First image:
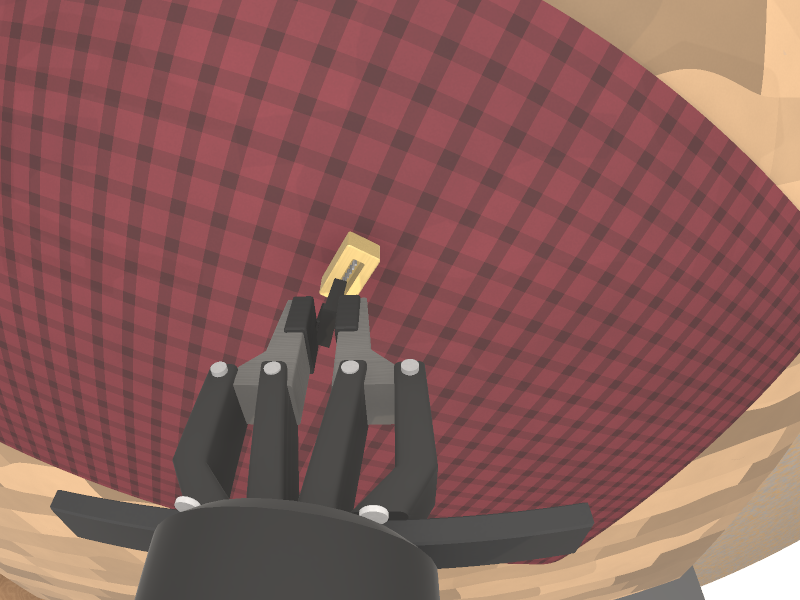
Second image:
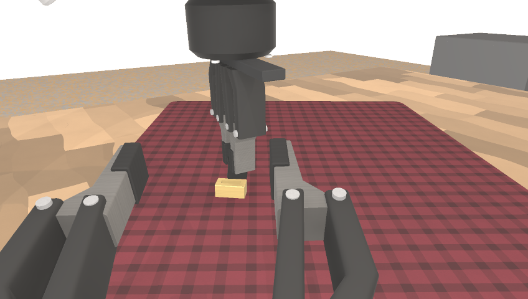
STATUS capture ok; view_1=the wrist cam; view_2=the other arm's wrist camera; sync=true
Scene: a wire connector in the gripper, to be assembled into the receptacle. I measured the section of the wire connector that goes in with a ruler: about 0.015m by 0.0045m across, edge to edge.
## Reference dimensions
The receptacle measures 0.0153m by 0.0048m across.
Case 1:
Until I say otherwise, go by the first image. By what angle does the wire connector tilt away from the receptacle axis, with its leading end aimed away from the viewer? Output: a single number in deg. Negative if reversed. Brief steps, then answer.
If it were straight, the wire connector would be seen about 36° from end-on
It's seen about 40° from end-on
Its tail end leans 40 - 36 = 4° away from the viewer, so its leading end points toward the viewer
=> -4
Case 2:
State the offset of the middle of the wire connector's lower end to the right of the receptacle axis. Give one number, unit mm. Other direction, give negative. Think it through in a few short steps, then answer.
Leading end at [336, 295], receptacle at [348, 277]
Gap along the axis ≈ 5.5 mm
Pushed straight in, it lands at [338, 286]
Its miss has a component of 9.9 px to the left
Scale that way ≈ 2.81 px/mm
Offset = 9.9 / 2.81 = 3.5 mm
=> -3.5
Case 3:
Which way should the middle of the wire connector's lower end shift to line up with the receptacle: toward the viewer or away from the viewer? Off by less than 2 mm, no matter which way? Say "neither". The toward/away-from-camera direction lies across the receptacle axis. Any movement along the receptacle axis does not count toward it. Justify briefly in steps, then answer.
The first image: leading end at [336, 295], receptacle at [348, 277]
The second image: leading end at [237, 177], receptacle at [230, 182]
Let g be the gap along the axis, d the offset away from the first image's camera, and s the offset to the right in the first image
s ≈ -3.5 mm
In the first image it looks 6.5 mm out along the axis: 0.55 g + 0.84 d + 0.02 s = 6.5
In the second image it looks 3.6 mm out along the axis: 0.88 g + 0.08 d + 0.46 s = 3.6
Solving: g = 5.5 mm, d = 4.2 mm
=> toward
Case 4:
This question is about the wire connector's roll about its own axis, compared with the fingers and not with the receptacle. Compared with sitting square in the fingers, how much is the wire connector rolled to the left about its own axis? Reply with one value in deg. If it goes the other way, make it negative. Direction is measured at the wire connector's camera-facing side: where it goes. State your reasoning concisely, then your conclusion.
Across its leading end, its midline runs from [330, 293] to [343, 297]
Square in the fingers, that would run from [330, 295] to [343, 295]
So it's rolled about 17° to the right
=> -17
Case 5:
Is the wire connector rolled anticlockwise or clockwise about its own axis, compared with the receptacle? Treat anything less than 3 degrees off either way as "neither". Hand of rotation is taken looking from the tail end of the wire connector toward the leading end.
anticlockwise
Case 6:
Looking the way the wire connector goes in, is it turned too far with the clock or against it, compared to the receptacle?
Against it
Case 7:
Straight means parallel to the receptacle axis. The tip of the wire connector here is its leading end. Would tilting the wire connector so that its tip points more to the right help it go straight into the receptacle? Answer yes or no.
no
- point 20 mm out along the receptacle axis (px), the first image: [346, 312]
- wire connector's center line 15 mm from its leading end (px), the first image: [327, 324]
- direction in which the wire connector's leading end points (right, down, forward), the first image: [0.10, -0.63, 0.77]
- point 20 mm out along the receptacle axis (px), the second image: [230, 158]
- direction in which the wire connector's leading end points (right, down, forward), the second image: [-0.11, 0.88, 0.47]
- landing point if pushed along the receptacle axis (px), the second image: [237, 183]
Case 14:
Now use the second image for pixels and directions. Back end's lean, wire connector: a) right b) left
a
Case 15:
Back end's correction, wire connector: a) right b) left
b
